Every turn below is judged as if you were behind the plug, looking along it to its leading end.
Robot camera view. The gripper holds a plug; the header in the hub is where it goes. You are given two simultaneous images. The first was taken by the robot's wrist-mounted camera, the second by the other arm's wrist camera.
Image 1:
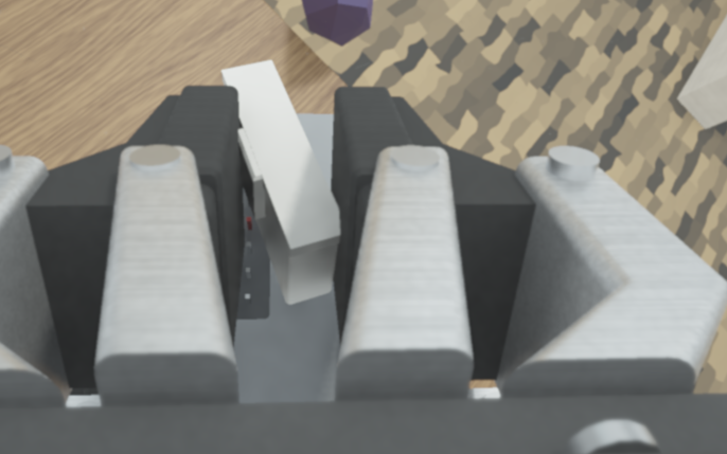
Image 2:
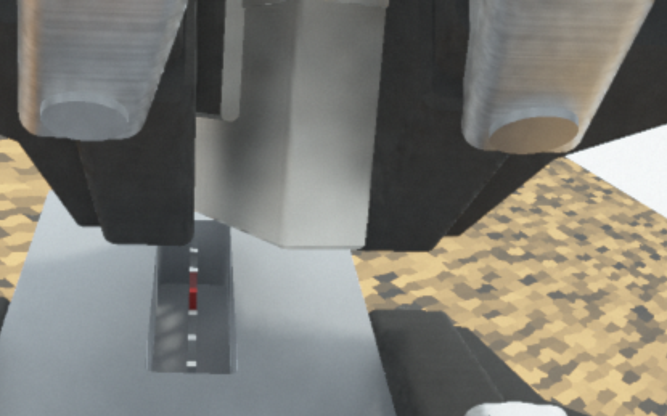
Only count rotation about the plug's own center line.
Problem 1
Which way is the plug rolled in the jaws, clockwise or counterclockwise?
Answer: counterclockwise
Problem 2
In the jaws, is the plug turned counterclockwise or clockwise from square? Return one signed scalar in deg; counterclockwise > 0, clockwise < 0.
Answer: +18.4
